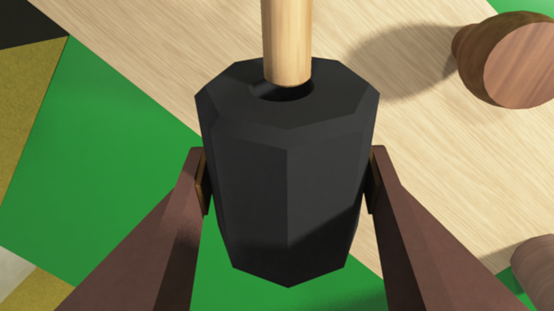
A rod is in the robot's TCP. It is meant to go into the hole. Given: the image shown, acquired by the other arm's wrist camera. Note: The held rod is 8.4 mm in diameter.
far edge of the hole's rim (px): (281, 73)
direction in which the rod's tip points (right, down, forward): [0.02, 0.79, 0.61]
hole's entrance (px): (281, 85)
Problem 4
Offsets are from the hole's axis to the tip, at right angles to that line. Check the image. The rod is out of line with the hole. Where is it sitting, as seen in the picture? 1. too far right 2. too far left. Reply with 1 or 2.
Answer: 1
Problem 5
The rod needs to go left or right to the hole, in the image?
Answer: Left
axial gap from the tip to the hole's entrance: 1.6 mm
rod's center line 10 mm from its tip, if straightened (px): (286, 22)
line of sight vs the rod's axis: 65°
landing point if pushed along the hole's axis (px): (287, 86)
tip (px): (287, 78)
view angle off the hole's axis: 63°
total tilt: 0°
